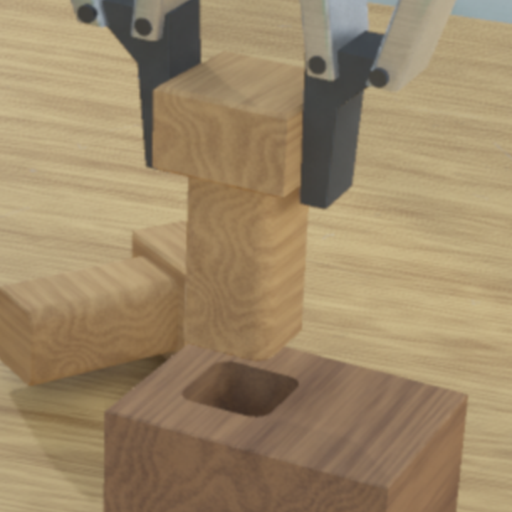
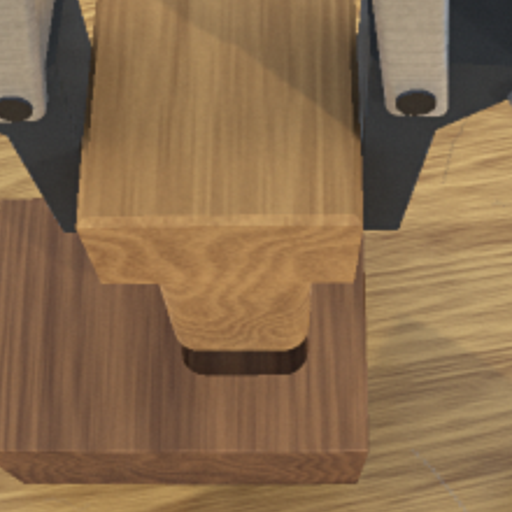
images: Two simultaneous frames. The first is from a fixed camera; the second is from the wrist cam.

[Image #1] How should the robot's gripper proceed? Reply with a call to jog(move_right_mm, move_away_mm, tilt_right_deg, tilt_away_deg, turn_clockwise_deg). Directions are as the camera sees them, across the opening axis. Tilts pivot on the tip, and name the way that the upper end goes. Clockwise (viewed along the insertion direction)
jog(0.0, 0.0, 0, 0, 0)
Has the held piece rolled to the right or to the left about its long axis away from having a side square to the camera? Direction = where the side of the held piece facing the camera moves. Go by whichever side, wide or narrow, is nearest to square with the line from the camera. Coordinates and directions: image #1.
left
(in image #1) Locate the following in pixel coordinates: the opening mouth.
x=241, y=388
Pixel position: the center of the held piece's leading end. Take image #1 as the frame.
x=243, y=334
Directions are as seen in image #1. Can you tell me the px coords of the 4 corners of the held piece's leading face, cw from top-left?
x=180, y=342, x=223, y=307, x=304, y=327, x=264, y=363
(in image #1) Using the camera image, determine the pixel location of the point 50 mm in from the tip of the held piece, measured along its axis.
x=251, y=150
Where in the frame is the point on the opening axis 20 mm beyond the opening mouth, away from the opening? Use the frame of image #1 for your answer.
x=244, y=318
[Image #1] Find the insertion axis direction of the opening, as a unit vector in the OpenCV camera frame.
[-0.11, 0.90, 0.42]
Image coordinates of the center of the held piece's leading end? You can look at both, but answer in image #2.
x=241, y=287
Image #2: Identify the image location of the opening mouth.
x=245, y=315
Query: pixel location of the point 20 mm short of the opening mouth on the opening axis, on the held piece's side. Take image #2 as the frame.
x=240, y=278
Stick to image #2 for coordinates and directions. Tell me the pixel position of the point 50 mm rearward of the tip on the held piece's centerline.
x=228, y=162
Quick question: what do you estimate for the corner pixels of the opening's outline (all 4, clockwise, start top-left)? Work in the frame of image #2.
x=184, y=257, x=307, y=257, x=308, y=375, x=181, y=375
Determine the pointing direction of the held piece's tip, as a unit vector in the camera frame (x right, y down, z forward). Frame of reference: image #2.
[0.00, 0.24, 0.97]
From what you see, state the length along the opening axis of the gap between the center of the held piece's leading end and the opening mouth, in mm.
15.5 mm
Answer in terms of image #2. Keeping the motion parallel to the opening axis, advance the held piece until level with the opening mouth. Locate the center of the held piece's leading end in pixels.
x=245, y=315
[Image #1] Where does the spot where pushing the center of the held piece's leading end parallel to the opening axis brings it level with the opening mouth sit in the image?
x=240, y=388
